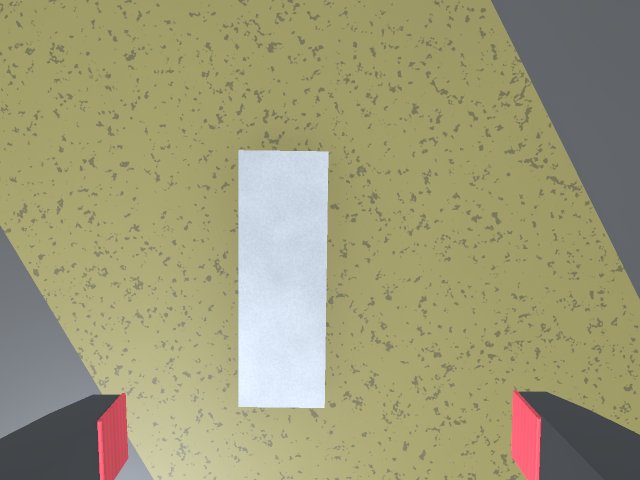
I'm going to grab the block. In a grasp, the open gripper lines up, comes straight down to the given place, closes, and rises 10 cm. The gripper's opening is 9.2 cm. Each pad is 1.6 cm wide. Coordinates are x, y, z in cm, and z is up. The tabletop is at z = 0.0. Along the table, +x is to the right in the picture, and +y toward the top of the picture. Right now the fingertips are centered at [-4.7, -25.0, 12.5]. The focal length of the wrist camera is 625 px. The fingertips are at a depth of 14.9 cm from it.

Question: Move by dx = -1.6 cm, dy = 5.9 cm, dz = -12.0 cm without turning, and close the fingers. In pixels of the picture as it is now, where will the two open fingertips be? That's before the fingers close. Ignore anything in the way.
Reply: [170, 175] and [389, 174]

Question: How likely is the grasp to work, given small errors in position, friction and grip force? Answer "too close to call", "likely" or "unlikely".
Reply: likely

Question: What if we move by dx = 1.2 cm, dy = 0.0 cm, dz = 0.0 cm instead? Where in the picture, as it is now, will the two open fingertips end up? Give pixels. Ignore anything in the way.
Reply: [179, 425] and [563, 423]

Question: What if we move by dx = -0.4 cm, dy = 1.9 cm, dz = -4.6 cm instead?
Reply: [158, 307] and [455, 305]

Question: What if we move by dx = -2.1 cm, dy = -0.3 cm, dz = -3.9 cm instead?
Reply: [96, 382] and [401, 380]

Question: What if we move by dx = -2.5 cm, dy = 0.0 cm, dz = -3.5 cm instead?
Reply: [77, 378] and [389, 376]

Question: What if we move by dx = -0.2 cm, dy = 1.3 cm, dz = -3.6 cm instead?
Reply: [155, 333] and [468, 331]

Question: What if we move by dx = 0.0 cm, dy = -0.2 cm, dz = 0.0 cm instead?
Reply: [127, 432] and [511, 429]
